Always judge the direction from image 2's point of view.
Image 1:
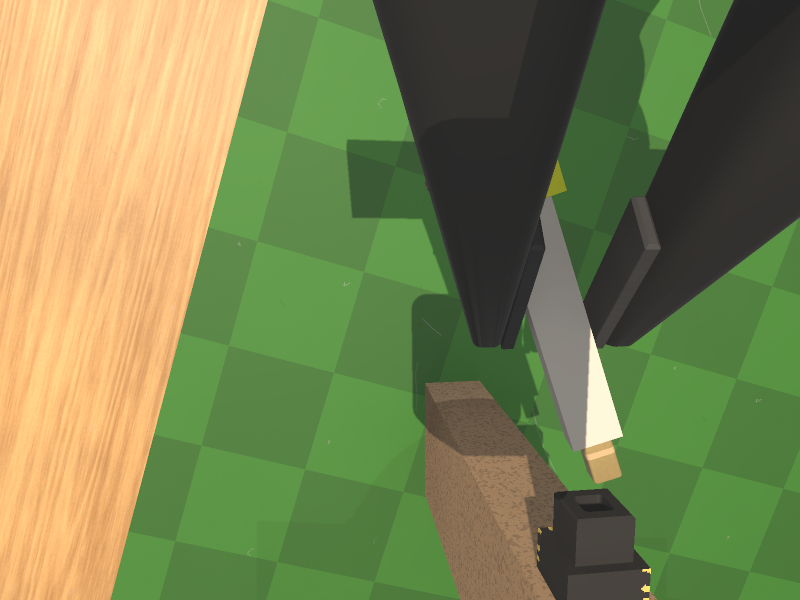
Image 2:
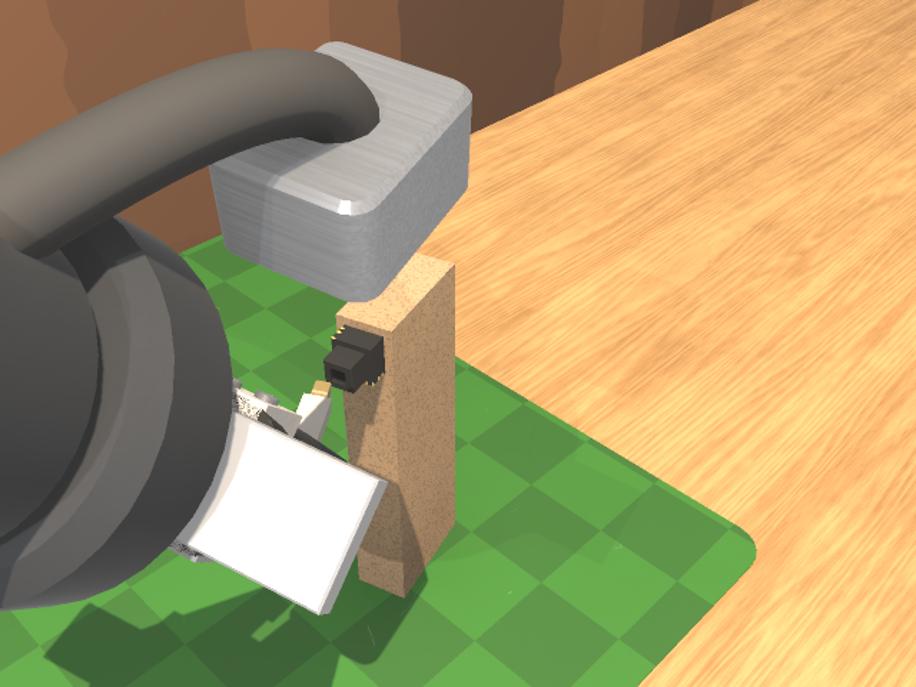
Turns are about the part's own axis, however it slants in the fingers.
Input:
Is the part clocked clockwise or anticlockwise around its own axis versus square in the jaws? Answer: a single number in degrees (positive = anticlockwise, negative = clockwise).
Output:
+0.3
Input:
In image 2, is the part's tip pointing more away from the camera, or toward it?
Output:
Away
